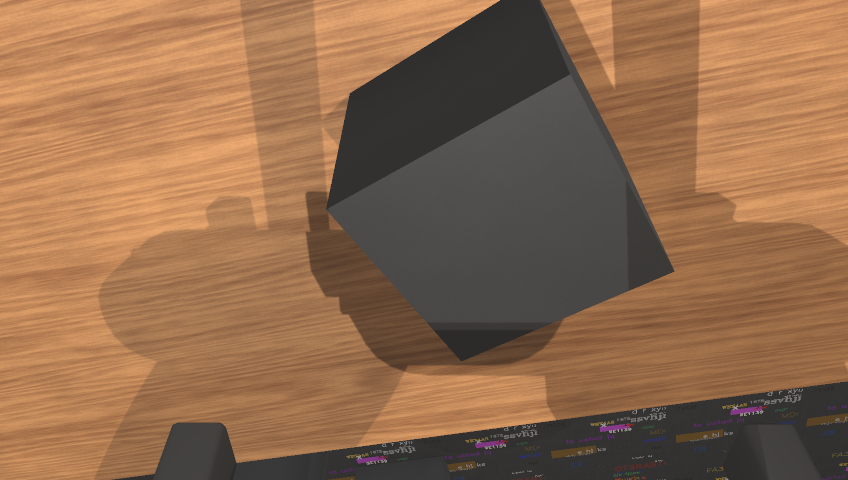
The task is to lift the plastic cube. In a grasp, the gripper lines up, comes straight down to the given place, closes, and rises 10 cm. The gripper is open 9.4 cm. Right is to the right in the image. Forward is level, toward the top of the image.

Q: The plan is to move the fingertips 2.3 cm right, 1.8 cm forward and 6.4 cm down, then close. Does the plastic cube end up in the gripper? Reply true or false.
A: false

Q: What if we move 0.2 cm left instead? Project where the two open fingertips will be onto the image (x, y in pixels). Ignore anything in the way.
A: [221, 444] and [719, 445]

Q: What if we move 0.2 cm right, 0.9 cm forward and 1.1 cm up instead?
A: [220, 468] and [786, 470]

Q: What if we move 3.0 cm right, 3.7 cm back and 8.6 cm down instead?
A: [403, 283] and [691, 284]
